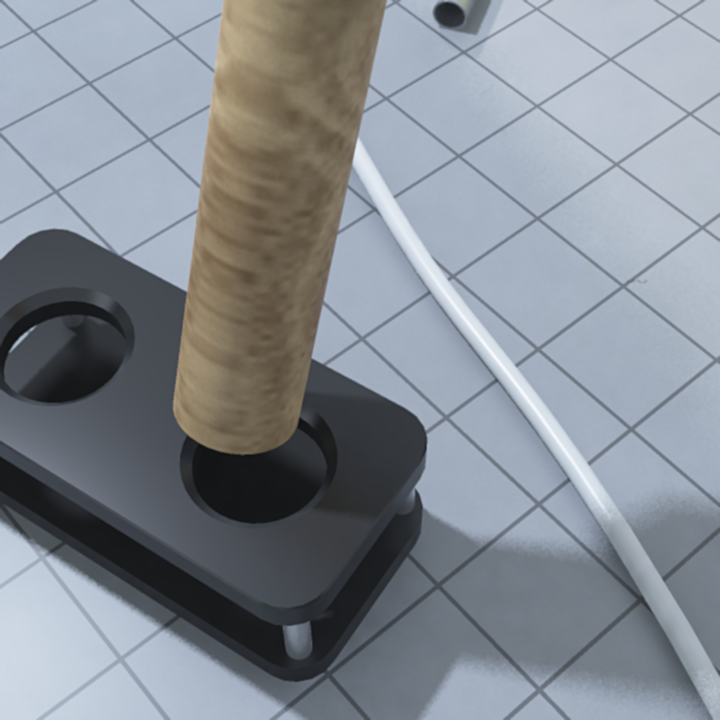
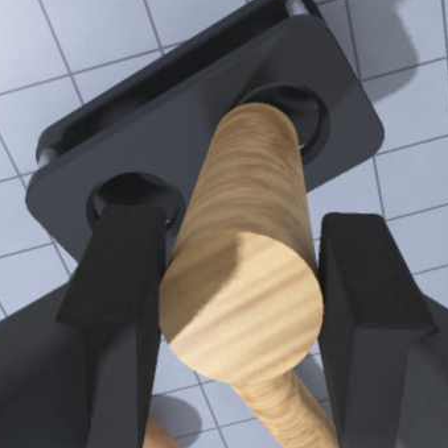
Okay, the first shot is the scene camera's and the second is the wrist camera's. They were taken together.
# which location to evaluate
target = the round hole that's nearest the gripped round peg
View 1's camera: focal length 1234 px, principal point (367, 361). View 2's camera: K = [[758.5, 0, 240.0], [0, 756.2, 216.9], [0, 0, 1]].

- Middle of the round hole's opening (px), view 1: (258, 458)
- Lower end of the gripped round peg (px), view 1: (236, 410)
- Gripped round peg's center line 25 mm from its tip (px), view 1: (254, 302)
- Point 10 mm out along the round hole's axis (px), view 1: (254, 428)
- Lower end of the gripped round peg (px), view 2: (255, 145)
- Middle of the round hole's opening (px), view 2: (279, 130)
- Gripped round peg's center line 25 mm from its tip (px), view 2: (253, 167)
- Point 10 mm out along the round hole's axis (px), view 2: (284, 147)
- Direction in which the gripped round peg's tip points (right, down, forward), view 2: [0.04, -0.31, 0.95]
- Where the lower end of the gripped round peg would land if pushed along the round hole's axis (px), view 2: (252, 133)
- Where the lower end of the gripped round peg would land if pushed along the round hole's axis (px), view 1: (239, 429)
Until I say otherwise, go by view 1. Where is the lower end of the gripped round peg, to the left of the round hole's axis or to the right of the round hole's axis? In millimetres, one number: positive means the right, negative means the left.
-2.7
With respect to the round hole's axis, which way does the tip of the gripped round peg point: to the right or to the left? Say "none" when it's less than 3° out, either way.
Left
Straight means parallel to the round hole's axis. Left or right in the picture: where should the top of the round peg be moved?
Left
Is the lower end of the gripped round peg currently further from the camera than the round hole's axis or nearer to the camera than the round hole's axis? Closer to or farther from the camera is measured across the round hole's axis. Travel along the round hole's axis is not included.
Further
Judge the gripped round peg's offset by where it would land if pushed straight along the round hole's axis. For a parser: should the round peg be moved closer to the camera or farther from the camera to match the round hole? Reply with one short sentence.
It should be moved closer to the camera.
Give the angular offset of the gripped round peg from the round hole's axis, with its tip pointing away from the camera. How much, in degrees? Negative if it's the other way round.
-13
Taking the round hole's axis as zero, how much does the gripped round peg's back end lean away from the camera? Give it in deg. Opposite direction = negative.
+13
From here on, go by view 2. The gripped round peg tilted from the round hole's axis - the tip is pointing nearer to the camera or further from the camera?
Further
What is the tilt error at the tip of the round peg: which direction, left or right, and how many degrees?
Right, 4°
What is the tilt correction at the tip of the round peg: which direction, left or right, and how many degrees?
Left, 4°
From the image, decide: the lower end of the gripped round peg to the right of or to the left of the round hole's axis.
Left
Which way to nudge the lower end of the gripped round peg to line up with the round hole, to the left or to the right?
Right
